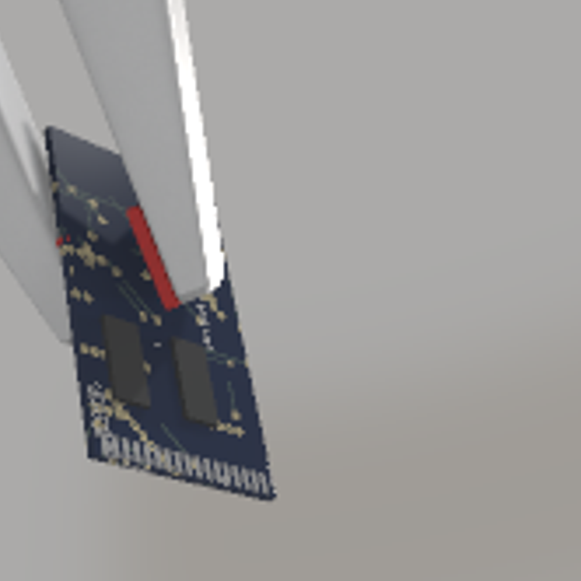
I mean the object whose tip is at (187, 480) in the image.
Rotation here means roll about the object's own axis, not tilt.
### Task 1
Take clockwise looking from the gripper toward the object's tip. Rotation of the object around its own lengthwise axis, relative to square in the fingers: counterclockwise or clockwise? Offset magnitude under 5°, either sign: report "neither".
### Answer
Clockwise
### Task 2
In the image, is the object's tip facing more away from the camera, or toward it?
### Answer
Toward
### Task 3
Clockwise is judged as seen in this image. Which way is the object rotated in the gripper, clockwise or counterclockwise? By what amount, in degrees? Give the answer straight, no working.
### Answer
Counterclockwise, 28°
